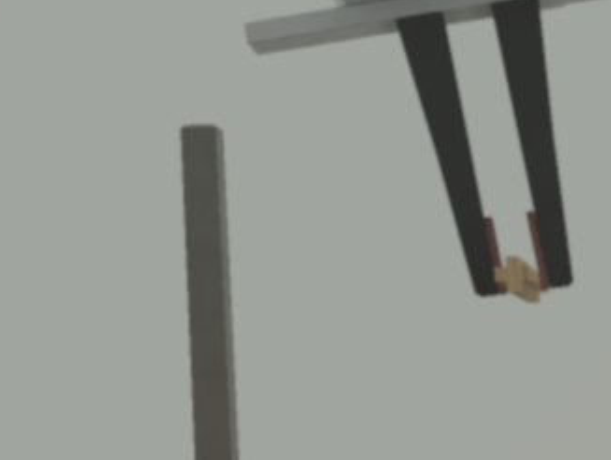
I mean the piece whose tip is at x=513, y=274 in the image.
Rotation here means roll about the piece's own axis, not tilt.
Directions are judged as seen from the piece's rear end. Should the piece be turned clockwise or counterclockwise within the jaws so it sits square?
Clockwise
